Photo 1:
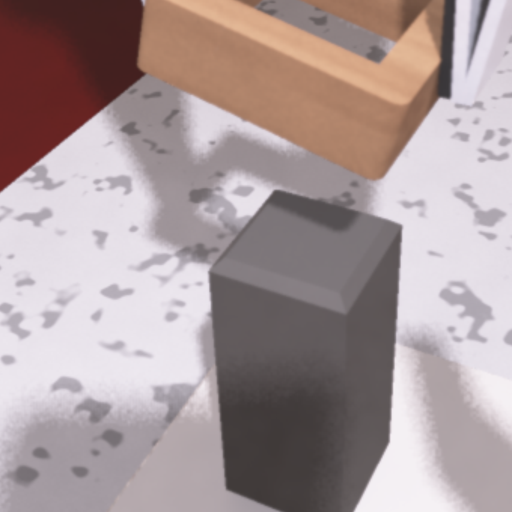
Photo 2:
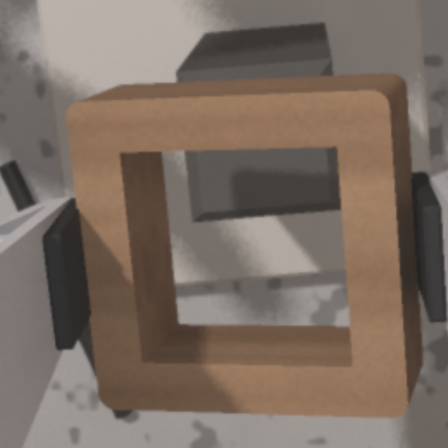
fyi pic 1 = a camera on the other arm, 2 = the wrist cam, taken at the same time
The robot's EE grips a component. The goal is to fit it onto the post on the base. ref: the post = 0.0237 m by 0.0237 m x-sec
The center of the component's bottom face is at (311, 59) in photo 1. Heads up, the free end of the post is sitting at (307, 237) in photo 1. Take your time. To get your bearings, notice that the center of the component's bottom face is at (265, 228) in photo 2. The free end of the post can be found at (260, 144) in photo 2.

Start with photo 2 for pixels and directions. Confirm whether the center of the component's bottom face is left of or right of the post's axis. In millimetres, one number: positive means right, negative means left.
+1.7
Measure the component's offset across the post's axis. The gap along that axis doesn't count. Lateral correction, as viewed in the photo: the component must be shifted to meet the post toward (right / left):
Left
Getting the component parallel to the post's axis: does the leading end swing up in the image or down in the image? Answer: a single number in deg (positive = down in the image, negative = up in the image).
0
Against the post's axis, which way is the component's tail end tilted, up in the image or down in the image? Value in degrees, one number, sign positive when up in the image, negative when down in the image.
0
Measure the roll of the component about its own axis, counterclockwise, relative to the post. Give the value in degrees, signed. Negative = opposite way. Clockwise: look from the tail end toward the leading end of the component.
-1
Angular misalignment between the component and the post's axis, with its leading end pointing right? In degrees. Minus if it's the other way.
+14
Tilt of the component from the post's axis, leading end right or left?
Right
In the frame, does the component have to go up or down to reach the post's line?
It has to go up in the frame.
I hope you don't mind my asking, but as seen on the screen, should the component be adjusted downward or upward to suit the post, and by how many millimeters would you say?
Upward, 4.6 mm
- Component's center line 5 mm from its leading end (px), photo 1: (318, 31)
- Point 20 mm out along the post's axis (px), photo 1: (306, 133)
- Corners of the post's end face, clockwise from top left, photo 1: (279, 189), (387, 219), (339, 292), (224, 257)
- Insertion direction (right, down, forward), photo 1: [0.04, 0.81, 0.59]
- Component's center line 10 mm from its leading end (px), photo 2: (243, 251)
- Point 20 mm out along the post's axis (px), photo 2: (255, 174)
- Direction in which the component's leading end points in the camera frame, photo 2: [0.23, -0.20, 0.95]
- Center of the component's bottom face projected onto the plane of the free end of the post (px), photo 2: (271, 173)
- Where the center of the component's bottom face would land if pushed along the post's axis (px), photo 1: (312, 219)
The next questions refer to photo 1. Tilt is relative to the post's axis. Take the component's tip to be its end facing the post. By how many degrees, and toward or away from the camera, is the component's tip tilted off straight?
7 degrees, away from the camera.
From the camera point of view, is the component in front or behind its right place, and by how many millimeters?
Behind, 4.8 mm
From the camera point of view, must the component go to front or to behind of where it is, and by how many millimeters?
To front, 4.8 mm
